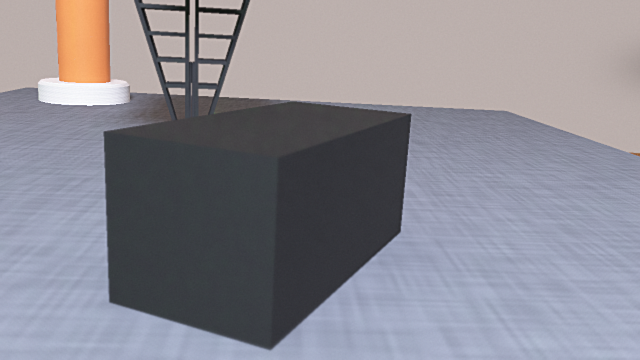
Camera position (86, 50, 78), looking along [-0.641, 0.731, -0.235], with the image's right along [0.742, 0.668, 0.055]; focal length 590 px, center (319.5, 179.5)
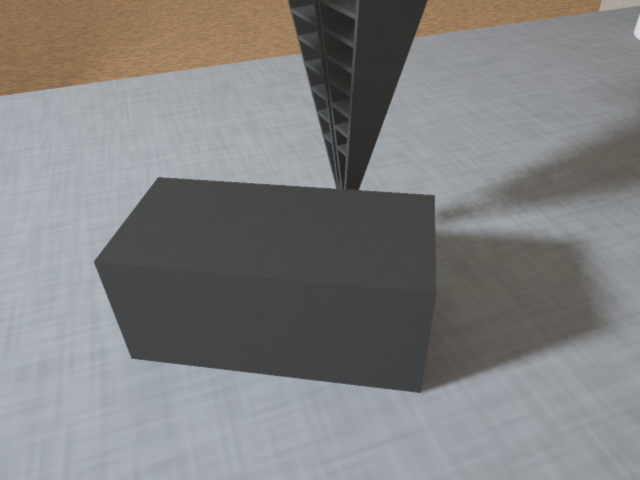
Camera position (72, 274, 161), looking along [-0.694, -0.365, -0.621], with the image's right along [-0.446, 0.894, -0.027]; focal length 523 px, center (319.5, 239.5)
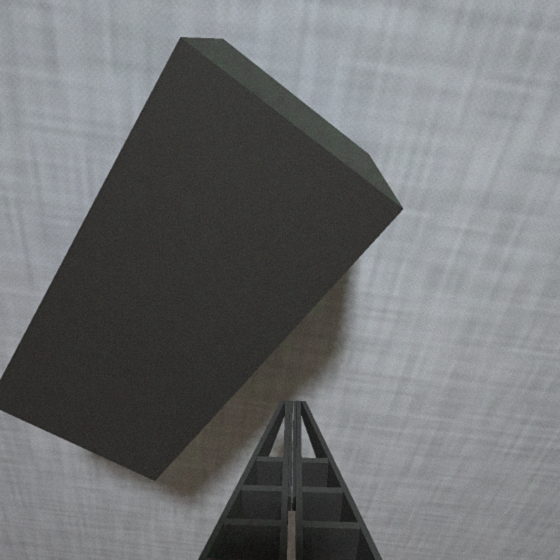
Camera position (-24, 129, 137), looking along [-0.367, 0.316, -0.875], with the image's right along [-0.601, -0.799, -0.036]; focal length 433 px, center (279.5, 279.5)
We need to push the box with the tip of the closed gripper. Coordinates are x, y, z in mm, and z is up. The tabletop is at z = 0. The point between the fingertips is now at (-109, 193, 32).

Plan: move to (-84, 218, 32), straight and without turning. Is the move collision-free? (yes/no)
no
